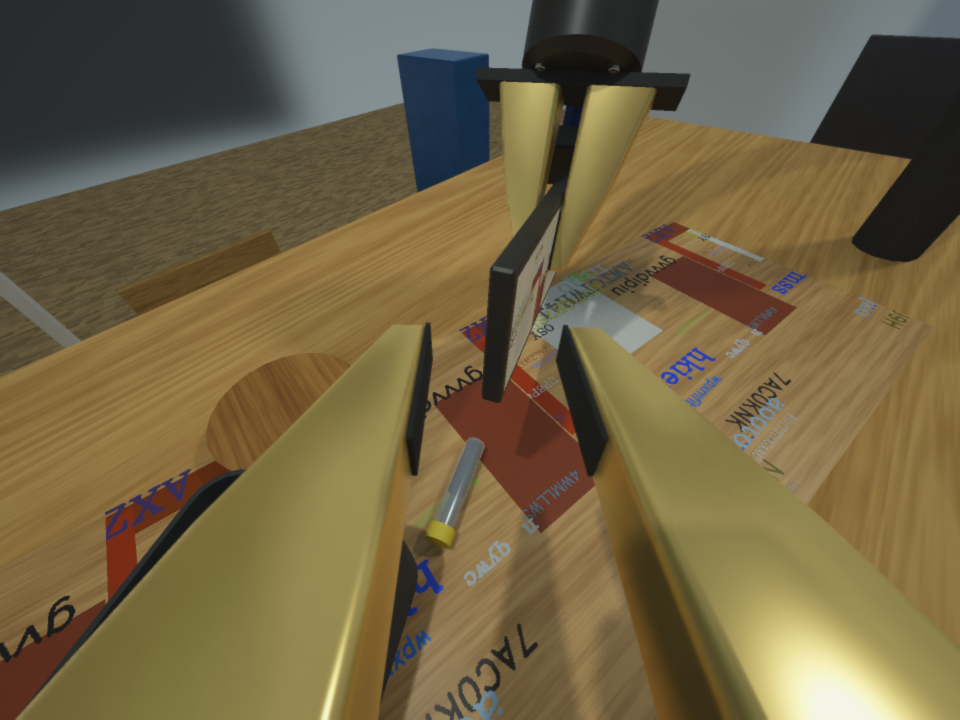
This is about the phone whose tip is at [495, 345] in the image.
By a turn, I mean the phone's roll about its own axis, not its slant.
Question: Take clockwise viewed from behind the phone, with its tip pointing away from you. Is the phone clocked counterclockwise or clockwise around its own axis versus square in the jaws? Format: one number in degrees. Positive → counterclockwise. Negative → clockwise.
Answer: 2
